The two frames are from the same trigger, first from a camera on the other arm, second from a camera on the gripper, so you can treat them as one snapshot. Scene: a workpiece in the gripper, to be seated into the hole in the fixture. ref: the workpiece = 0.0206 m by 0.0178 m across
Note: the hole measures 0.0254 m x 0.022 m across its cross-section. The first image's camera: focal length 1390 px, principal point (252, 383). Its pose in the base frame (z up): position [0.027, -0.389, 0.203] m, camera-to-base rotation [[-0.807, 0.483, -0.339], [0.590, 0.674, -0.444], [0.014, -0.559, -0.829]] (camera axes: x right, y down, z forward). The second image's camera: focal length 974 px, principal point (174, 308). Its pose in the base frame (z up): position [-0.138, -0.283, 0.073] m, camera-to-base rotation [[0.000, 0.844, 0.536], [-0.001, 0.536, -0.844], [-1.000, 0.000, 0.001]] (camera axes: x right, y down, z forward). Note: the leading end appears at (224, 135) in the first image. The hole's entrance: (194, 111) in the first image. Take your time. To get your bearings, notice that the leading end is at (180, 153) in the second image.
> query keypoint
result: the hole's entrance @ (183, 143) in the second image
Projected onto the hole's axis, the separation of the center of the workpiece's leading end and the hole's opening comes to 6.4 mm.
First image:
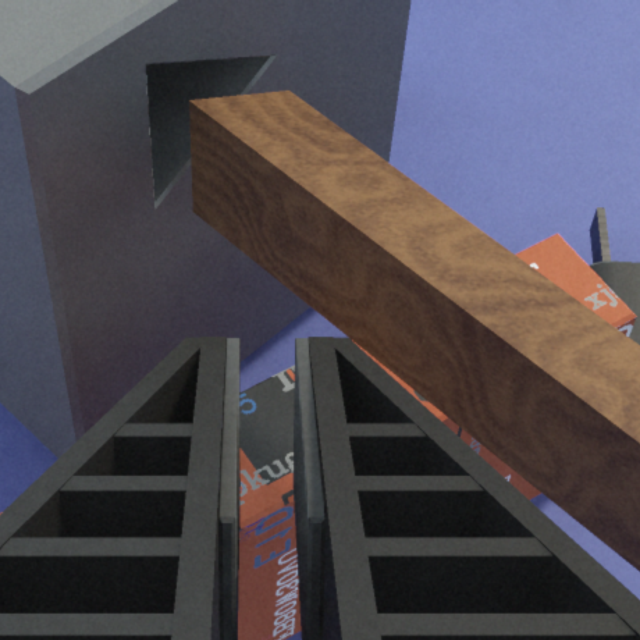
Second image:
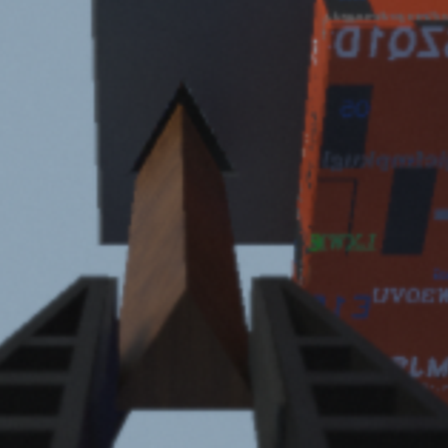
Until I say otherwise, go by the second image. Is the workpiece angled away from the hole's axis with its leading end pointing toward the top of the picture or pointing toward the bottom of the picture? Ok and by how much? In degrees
0°
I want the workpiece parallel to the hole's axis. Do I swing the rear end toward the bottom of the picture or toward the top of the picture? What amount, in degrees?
0°
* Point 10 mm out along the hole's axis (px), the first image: (247, 151)
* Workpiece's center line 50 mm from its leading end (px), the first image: (523, 364)
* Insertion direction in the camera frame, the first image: [-0.70, -0.60, 0.39]
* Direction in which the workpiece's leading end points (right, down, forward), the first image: [-0.70, -0.60, 0.39]
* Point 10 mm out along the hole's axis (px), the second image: (183, 155)
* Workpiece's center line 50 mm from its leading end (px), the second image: (181, 224)
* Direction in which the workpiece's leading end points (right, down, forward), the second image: [0.00, -0.41, 0.91]
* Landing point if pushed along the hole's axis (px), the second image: (180, 146)
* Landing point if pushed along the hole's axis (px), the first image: (190, 109)
